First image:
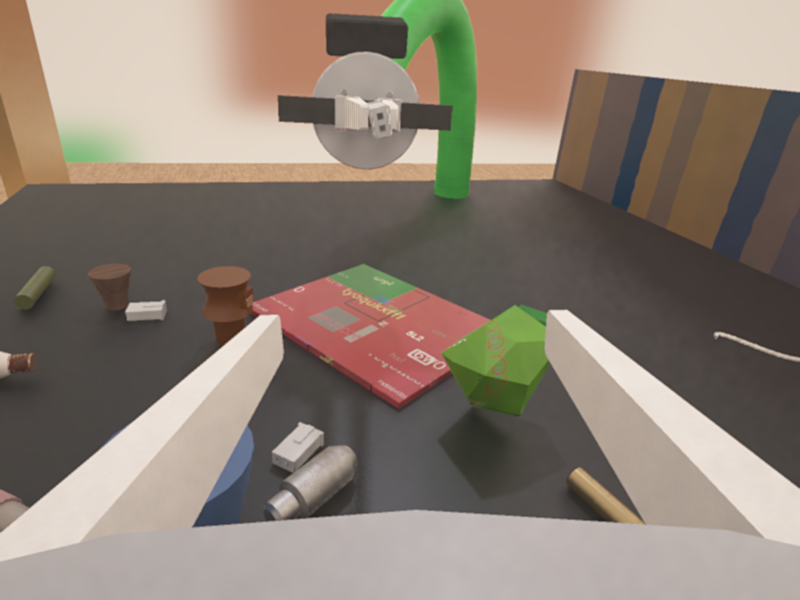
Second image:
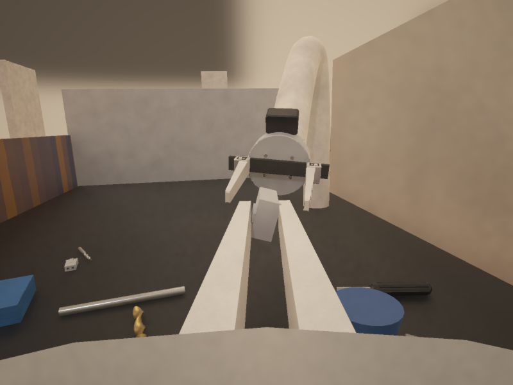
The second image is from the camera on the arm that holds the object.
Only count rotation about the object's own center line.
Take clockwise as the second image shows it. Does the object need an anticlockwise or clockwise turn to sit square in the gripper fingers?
Anticlockwise
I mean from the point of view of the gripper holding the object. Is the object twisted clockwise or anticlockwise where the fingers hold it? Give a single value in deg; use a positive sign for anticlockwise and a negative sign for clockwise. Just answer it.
-15
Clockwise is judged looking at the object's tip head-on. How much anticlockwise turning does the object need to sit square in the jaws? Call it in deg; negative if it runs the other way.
-15
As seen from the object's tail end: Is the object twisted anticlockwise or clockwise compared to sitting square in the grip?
Clockwise
